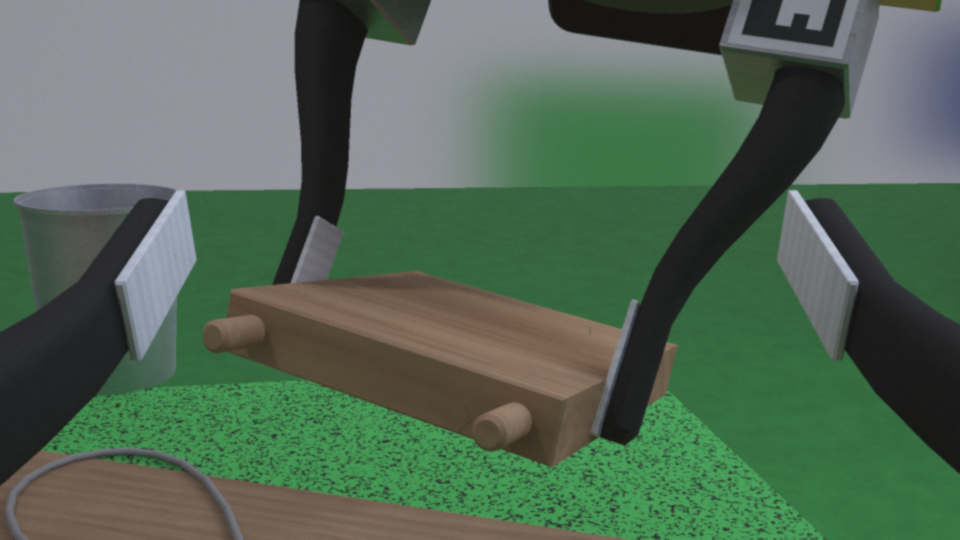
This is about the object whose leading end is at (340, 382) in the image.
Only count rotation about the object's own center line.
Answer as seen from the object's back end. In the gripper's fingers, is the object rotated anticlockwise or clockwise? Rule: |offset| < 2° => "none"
none
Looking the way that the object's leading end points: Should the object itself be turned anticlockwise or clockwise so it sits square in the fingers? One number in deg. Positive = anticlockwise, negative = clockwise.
0
